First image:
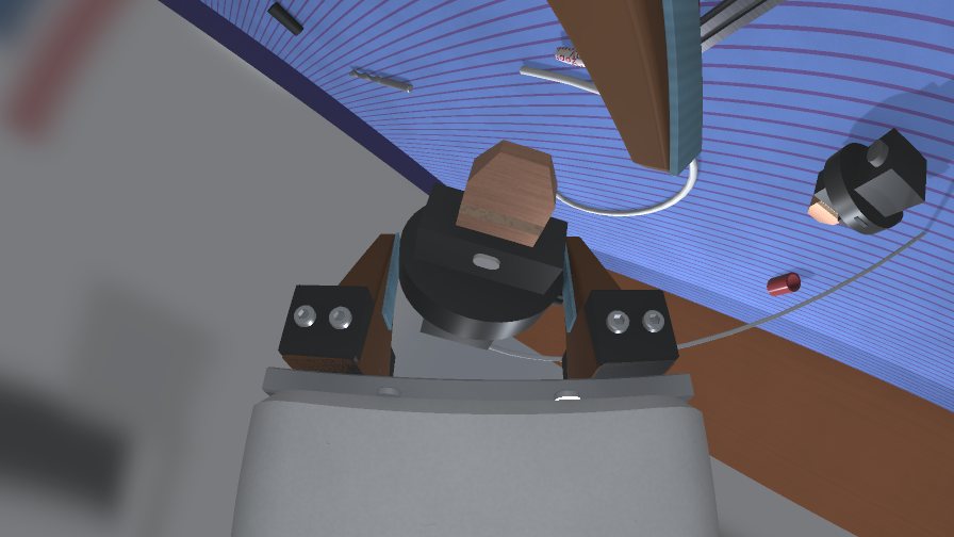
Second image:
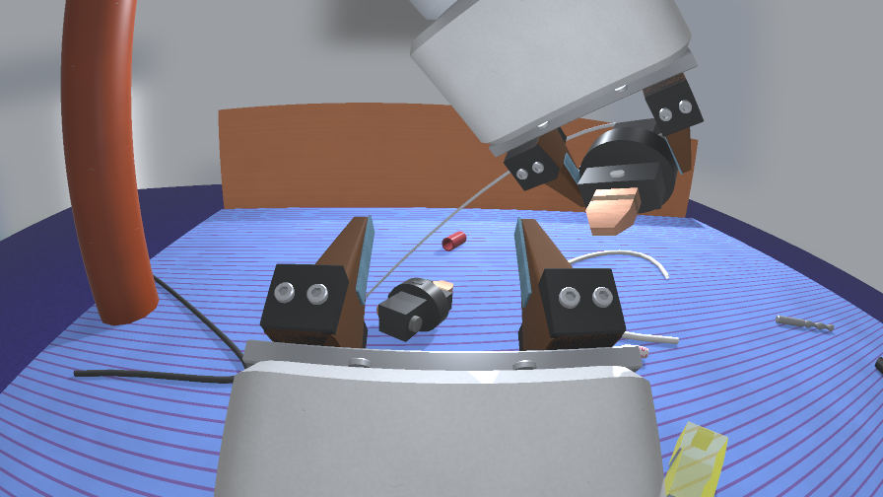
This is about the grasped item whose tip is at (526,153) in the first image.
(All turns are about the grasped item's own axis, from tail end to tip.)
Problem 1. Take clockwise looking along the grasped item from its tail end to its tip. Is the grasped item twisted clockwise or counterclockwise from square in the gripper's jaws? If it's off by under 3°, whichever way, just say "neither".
Counterclockwise
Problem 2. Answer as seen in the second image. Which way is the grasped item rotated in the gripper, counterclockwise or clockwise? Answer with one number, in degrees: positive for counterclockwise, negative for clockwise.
-11
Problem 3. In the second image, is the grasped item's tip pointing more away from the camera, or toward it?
Toward
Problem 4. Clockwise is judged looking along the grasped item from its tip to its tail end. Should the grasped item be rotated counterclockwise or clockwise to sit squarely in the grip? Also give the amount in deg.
Counterclockwise, 11°
